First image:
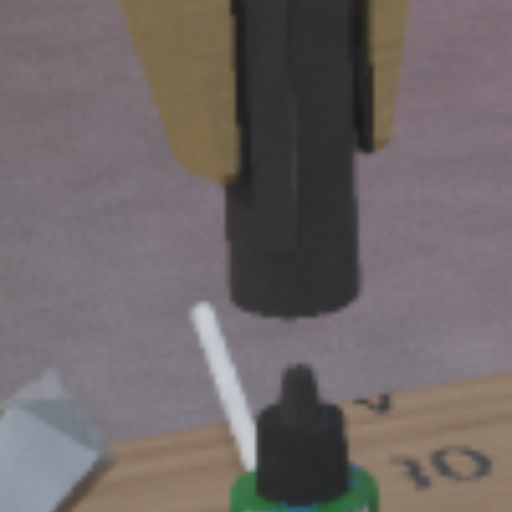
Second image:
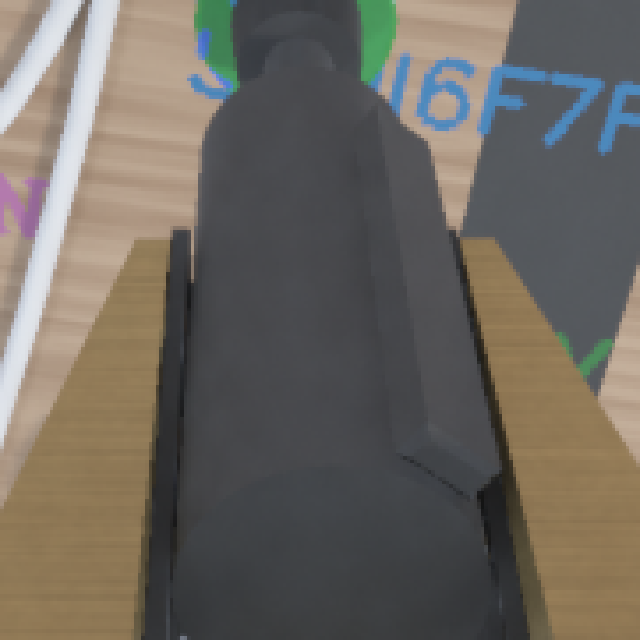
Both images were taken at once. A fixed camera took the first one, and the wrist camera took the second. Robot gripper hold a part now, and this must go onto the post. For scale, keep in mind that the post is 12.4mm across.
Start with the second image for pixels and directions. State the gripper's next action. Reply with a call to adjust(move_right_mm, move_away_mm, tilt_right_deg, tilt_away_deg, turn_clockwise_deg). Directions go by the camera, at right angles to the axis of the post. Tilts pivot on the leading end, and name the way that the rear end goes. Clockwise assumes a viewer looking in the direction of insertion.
adjust(0.0, 0.0, 0, 0, 0)
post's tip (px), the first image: x=298, y=370
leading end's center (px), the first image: x=295, y=294
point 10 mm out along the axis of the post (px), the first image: x=295, y=297
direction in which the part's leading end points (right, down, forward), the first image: [0.01, 0.92, 0.39]
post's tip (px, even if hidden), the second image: x=300, y=101
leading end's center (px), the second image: x=304, y=159
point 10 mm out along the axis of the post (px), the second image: x=304, y=157
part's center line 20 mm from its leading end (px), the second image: x=313, y=301
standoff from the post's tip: 10.4 mm
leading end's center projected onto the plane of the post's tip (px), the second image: x=300, y=101
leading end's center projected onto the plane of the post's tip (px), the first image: x=298, y=370
